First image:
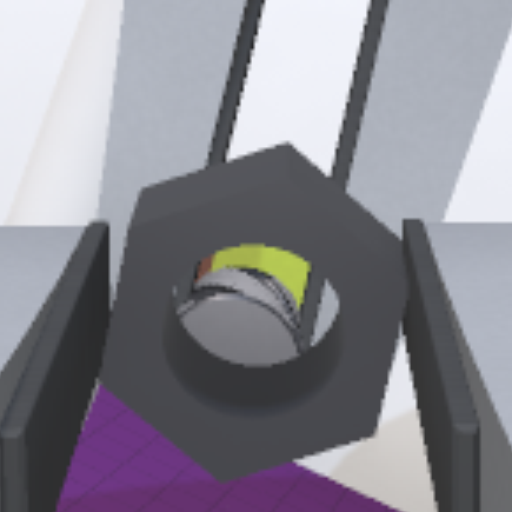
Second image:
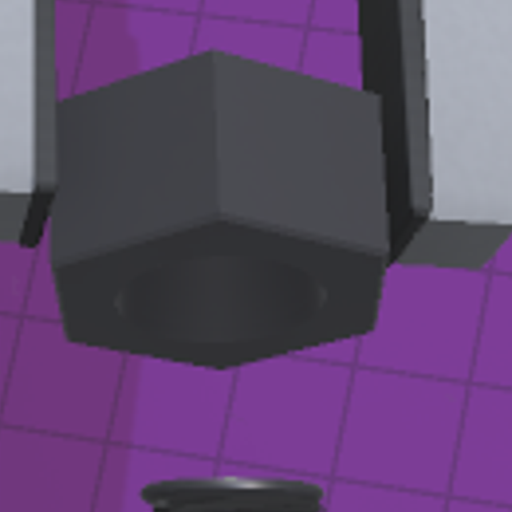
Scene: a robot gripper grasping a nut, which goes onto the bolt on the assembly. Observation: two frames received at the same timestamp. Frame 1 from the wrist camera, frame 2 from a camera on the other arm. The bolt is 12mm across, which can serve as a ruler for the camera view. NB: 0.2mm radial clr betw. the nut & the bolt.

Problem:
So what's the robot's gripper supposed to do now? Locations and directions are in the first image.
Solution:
Swing the nut's back end 13° toward the top of the picture, pivoting on its leading end. Shift the nut 2 mm to the left and 7 mm toward the bottom of the picture. Then slide it straight on.
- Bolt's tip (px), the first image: [229, 368]
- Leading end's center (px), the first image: [257, 285]
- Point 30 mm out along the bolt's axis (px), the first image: [214, 433]
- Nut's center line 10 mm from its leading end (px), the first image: [253, 332]
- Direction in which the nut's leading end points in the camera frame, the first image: [-0.01, -0.22, 0.98]
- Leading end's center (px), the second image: [220, 301]
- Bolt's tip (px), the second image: [232, 486]
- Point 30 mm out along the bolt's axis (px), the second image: [232, 15]
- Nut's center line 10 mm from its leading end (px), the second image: [214, 149]
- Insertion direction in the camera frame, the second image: [0.00, 1.00, -0.05]
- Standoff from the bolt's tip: 10 mm
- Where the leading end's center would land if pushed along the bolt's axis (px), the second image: [220, 473]
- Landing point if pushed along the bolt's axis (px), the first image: [259, 273]
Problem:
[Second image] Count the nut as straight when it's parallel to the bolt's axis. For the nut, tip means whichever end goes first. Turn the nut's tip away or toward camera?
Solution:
away
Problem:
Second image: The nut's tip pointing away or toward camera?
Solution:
toward
